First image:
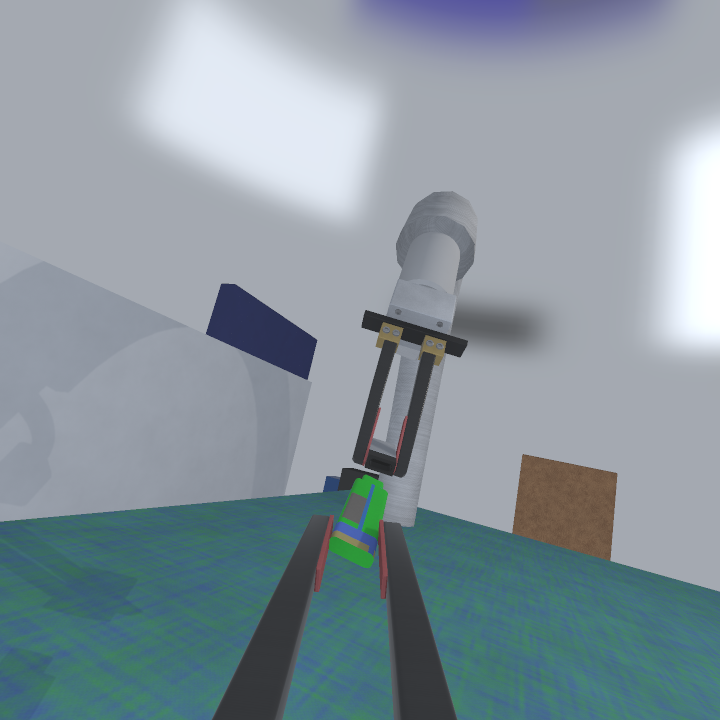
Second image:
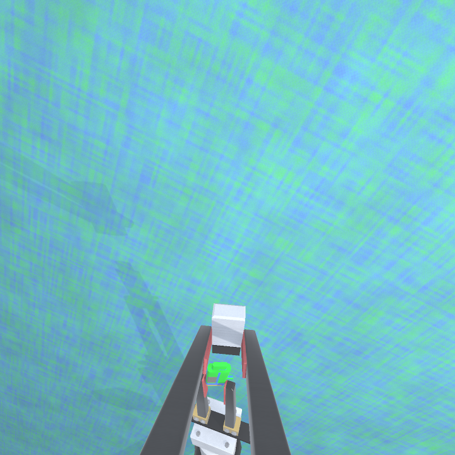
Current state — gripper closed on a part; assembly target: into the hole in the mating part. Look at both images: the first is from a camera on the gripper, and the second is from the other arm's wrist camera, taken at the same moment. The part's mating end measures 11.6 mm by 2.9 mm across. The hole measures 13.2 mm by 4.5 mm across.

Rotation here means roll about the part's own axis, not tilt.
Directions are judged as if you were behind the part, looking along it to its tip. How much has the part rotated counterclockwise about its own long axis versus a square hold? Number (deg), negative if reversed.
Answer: -17.5
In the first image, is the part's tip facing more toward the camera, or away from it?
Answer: away
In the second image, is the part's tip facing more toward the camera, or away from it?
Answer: toward
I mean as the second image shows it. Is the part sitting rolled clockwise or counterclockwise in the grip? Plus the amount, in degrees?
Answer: counterclockwise, 17.5 degrees
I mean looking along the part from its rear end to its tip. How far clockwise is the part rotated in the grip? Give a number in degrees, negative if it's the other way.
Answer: 17.5
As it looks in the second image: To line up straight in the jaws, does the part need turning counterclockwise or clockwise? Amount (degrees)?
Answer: clockwise, 17.5 degrees
